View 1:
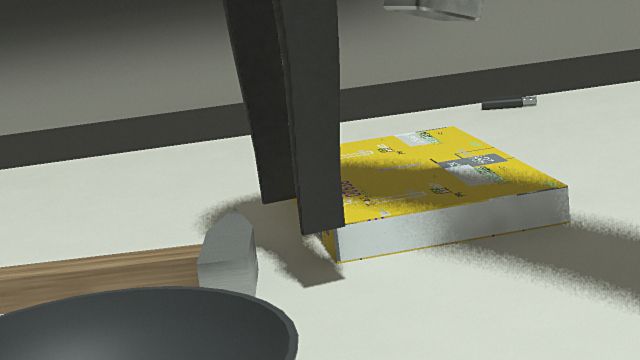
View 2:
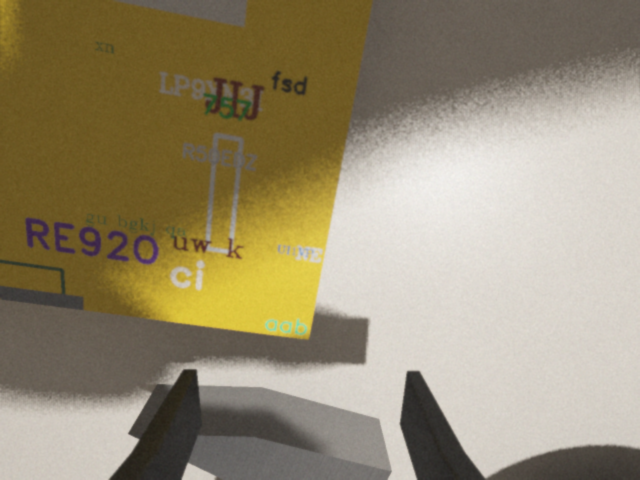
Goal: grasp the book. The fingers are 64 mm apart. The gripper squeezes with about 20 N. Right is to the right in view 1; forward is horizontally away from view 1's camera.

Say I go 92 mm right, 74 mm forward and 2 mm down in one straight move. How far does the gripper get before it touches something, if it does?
All the way
